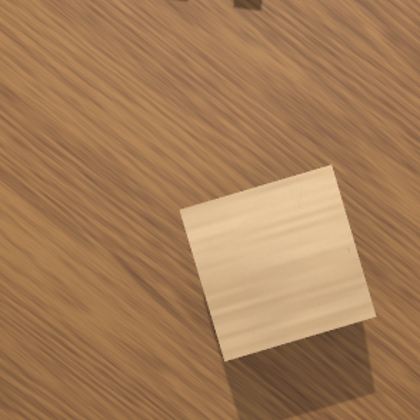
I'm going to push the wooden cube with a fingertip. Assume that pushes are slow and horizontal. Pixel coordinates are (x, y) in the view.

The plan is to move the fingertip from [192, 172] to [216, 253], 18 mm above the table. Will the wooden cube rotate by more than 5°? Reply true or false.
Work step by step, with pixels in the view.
In the view, it goes mostly down.
The center of mass is at [279, 259].
The push's line passes left of the center of mass.
Pushing down, left of the center of mass, turns it counterclockwise.
Answer: true
